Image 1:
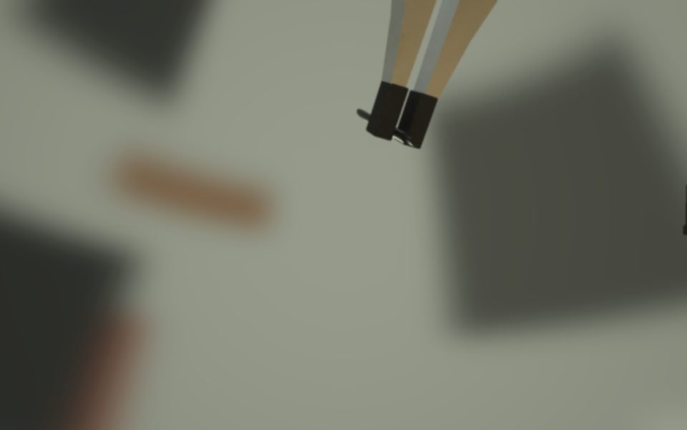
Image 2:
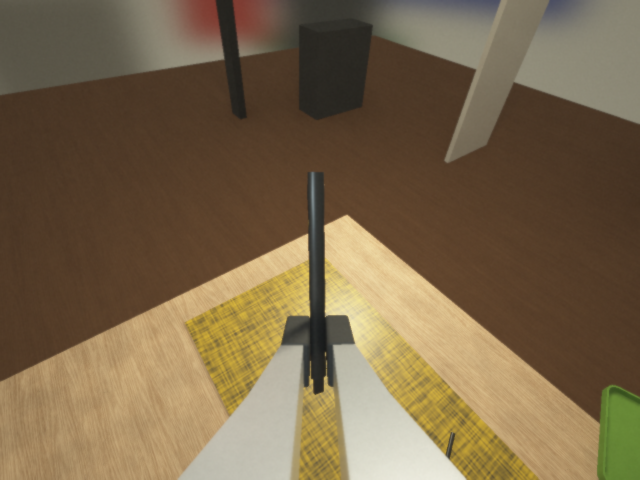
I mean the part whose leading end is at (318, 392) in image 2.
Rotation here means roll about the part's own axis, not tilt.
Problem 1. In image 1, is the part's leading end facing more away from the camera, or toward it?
toward
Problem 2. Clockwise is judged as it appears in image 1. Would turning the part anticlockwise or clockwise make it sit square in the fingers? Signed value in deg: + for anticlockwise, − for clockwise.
+30
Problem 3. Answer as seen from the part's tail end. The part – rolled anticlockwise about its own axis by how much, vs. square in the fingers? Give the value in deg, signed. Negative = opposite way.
+30
